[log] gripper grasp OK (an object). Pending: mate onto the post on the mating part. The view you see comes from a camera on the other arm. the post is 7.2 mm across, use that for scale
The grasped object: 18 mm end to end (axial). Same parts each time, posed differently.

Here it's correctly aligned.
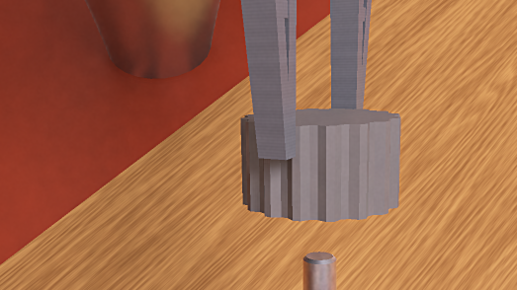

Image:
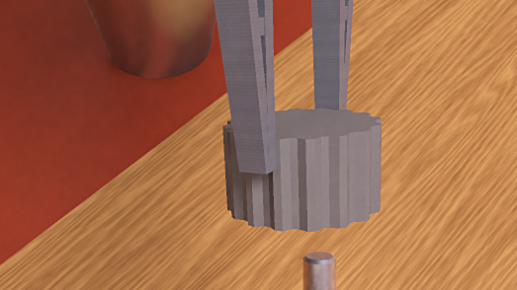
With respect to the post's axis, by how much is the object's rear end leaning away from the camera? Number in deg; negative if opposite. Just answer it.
-4.4
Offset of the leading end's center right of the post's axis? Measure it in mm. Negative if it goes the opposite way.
-3.5
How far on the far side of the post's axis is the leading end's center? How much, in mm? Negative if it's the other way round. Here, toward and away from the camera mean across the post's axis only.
1.3
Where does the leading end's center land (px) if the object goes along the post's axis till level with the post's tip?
[303, 253]
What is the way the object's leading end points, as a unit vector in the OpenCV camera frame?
[0.06, 0.96, 0.28]
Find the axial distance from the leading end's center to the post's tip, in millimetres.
10.9

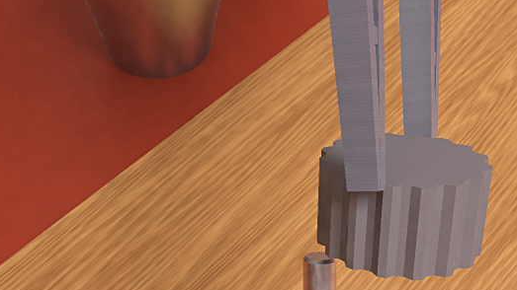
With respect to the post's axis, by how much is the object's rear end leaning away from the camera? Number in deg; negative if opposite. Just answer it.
-9.2
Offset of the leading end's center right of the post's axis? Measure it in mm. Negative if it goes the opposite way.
15.8
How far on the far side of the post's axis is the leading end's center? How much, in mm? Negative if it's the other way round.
-2.7
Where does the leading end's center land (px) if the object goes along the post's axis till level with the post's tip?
[396, 262]
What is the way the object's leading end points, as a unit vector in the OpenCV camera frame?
[0.02, 0.93, 0.37]
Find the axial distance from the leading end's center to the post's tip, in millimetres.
4.7

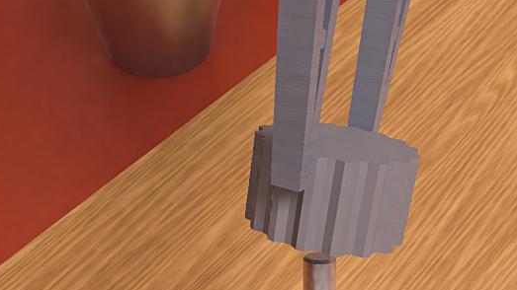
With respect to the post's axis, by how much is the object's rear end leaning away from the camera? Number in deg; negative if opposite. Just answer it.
-4.5
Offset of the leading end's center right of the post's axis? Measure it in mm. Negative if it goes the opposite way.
0.7
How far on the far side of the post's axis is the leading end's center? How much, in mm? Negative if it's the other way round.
-3.9
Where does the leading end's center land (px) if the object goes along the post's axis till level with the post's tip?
[323, 261]
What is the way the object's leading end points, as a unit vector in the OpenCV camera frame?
[-0.10, 0.95, 0.31]
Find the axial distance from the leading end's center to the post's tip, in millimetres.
8.0

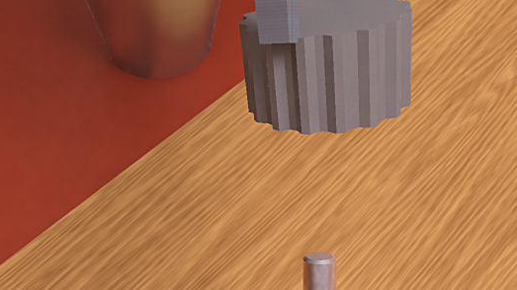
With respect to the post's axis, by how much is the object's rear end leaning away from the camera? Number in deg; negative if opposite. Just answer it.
-16.2
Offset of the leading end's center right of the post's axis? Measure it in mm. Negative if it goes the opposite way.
1.7
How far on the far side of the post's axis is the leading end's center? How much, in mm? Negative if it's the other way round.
-0.8
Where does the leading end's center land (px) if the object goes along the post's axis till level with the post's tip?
[327, 257]
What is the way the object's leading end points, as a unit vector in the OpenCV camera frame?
[0.12, 0.88, 0.47]
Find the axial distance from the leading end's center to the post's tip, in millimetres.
33.2

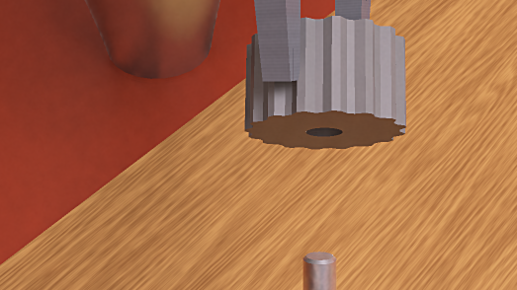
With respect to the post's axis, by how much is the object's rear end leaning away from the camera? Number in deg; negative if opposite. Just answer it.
21.7
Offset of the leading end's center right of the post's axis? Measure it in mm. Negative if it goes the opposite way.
0.9
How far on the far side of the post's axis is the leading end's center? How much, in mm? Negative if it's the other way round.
-1.4
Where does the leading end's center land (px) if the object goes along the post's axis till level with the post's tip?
[324, 258]
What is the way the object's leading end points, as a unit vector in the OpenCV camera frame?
[-0.03, 0.99, -0.16]
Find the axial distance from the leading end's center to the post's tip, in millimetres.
27.0
